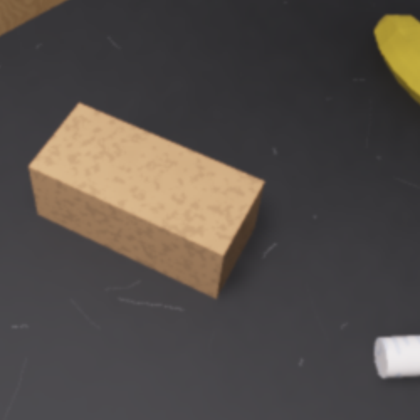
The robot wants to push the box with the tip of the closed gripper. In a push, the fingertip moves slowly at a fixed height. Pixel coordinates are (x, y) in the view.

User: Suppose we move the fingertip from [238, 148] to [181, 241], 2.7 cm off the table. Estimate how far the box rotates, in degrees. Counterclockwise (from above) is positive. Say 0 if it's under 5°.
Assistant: -45
